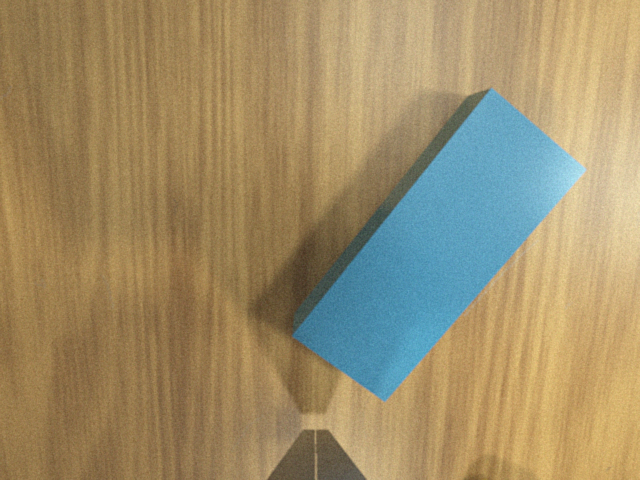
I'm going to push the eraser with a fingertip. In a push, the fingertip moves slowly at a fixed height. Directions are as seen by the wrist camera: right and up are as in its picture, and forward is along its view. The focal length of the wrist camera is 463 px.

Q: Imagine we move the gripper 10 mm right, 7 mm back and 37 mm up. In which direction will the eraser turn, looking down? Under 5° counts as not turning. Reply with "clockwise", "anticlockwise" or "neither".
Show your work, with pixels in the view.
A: The push goes from (315, 444) to (364, 284).
In the view, it goes mostly up.
The center of mass is at (426, 248).
The push's line passes left of the center of mass.
Pushing up, left of the center of mass, turns it clockwise.
Answer: clockwise

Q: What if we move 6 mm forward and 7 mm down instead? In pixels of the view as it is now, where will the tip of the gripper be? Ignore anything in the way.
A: (315, 461)

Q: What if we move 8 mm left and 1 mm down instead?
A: (281, 449)

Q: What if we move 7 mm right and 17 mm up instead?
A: (348, 367)
